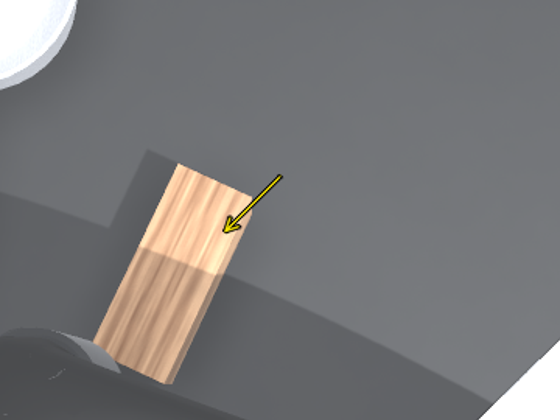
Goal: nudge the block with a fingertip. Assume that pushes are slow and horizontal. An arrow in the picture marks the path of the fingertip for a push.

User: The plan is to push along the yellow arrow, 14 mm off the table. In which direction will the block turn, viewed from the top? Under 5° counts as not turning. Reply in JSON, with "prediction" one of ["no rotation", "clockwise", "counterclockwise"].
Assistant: {"prediction": "no rotation"}
